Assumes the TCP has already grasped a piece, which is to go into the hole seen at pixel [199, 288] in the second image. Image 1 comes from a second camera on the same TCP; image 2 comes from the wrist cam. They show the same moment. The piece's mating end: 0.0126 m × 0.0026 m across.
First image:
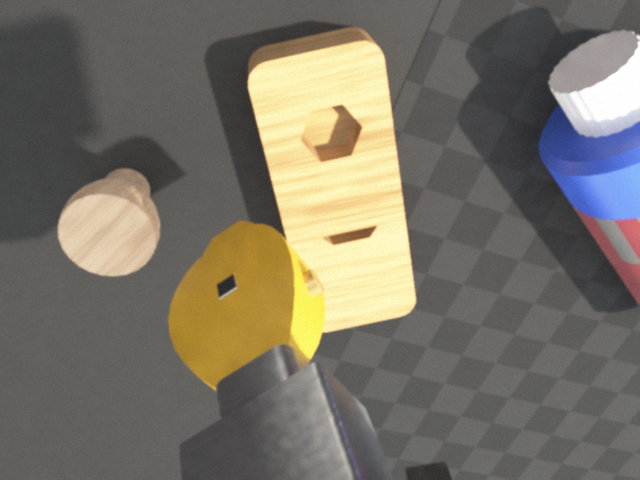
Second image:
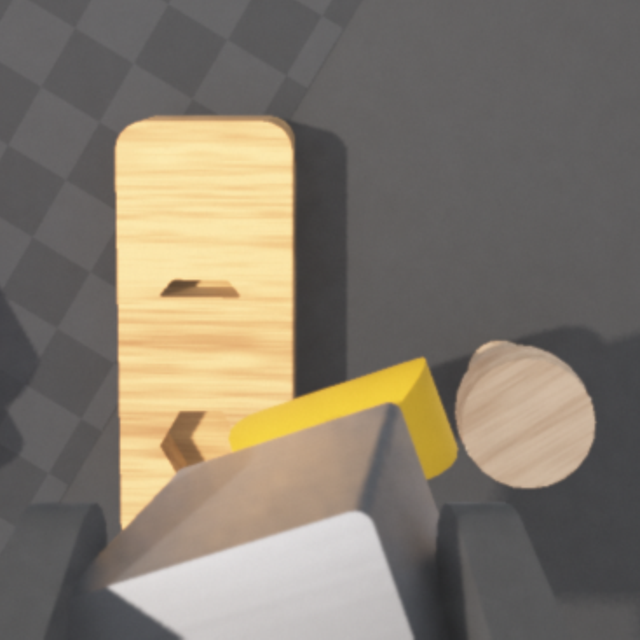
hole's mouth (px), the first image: (350, 236)
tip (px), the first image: (228, 231)
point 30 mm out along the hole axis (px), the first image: (373, 315)
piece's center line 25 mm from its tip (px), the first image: (247, 311)
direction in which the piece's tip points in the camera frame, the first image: [-0.25, -0.57, 0.78]
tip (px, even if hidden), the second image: (362, 394)
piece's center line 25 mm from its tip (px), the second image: (341, 441)
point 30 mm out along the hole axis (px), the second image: (167, 347)
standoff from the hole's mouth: 10 mm
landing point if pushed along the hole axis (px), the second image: (360, 372)
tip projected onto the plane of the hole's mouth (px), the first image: (229, 210)

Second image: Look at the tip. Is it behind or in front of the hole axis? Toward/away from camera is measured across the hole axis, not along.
behind

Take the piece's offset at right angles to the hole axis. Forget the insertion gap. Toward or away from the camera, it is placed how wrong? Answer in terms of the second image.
Too far away from the camera

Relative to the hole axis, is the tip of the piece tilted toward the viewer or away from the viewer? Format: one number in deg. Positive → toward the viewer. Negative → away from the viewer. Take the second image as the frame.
-6

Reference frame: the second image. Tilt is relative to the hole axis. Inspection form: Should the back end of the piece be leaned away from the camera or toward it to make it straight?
The back end should be leaned 6° away from the camera.

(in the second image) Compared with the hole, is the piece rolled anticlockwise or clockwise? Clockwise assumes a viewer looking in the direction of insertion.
anticlockwise

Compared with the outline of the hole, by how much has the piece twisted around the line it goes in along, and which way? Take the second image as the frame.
Anticlockwise, 21°.

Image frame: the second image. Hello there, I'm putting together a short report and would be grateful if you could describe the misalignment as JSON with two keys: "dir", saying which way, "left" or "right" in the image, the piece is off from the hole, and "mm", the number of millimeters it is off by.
{"dir": "right", "mm": 27}

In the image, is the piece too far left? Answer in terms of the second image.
No

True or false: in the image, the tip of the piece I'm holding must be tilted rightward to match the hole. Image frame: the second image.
False

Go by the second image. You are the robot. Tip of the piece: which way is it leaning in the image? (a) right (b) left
a
